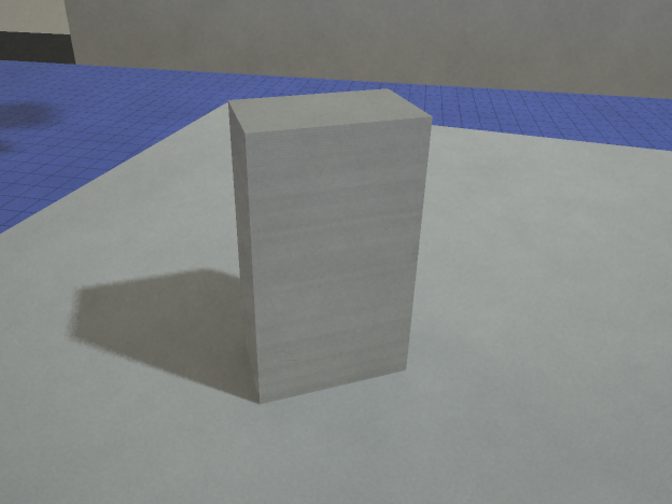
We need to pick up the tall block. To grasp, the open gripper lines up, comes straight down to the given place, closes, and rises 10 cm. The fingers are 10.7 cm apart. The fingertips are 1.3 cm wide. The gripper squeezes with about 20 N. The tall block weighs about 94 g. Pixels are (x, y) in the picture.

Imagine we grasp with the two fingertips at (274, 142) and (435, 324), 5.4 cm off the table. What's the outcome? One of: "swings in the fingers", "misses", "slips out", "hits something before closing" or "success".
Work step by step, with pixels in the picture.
Way in: clear.
The fingers overlap it by 2.9 cm from their tips.
Width at the pads: 2.7 cm
Once gripped, the pads press on it head-on.
Weight: about 94 g
Center of mass: (324, 246), 0.2 cm horizontally from the middle of where it's gripped
The pads can hold that.
Answer: success
